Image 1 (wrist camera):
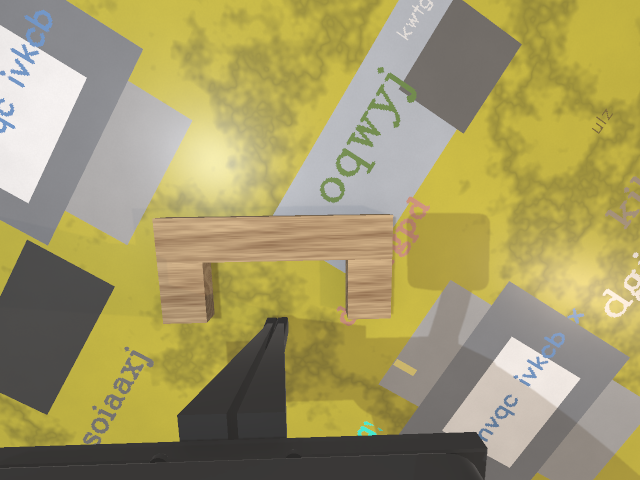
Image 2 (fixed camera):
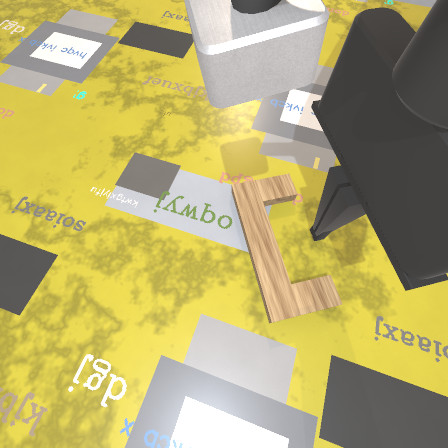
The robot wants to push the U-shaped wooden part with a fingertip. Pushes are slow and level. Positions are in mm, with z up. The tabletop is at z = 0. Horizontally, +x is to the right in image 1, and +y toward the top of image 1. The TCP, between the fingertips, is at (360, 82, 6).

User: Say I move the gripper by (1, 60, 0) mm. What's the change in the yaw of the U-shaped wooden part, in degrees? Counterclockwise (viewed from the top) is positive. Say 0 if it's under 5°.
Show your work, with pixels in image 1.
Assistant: The push goes from (277, 325) to (277, 227).
In image 1, it goes mostly up.
The center of mass is at (277, 255).
The push's line passes through the center of mass.
Pushing up, through the center of mass, slides it with almost no turn.
Answer: 0
